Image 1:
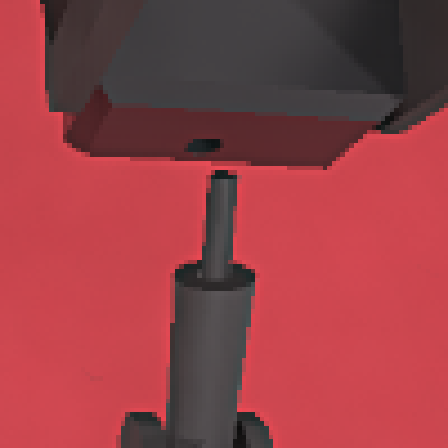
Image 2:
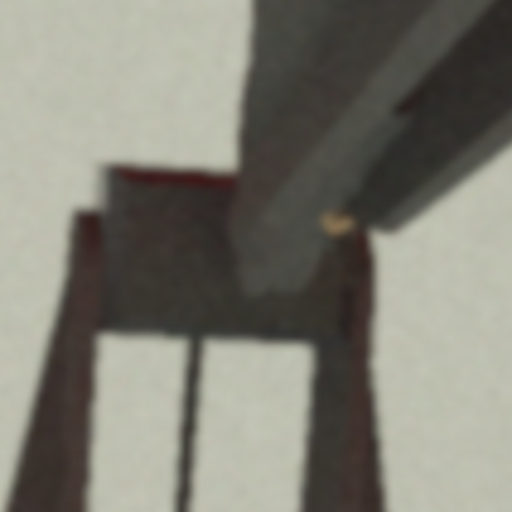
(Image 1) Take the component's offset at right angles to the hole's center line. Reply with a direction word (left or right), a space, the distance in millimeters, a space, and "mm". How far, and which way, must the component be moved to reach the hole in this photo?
left 2.3 mm
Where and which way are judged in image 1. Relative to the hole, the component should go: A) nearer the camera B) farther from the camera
B
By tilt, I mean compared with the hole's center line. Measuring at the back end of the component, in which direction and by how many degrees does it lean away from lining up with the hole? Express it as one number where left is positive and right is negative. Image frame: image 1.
+6°
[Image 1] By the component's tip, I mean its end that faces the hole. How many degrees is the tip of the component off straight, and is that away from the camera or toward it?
27°, toward the camera
